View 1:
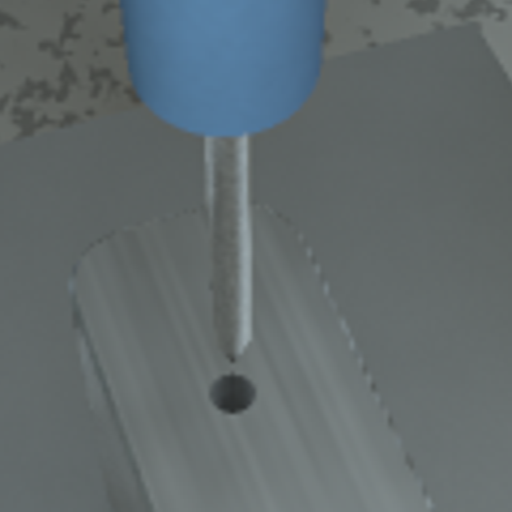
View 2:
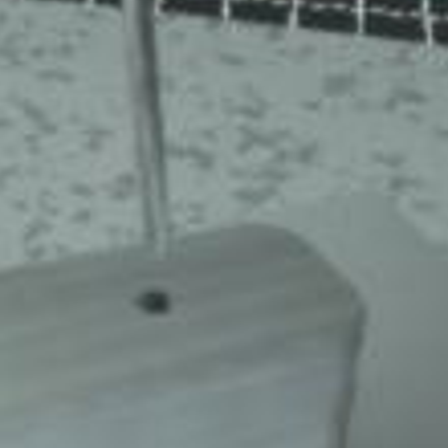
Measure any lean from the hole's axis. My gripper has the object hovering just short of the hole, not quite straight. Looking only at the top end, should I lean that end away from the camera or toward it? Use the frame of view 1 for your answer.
Away from the camera.

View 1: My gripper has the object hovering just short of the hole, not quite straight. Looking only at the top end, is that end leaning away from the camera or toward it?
Toward the camera.

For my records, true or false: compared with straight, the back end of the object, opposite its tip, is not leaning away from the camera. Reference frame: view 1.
True
